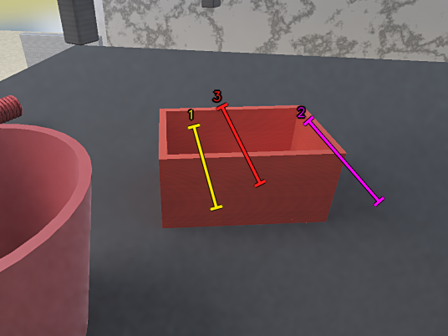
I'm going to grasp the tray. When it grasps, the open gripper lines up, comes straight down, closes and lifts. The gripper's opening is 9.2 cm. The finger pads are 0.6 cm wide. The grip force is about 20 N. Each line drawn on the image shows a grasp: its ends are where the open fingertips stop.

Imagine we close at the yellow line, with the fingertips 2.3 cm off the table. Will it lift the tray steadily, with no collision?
Yes
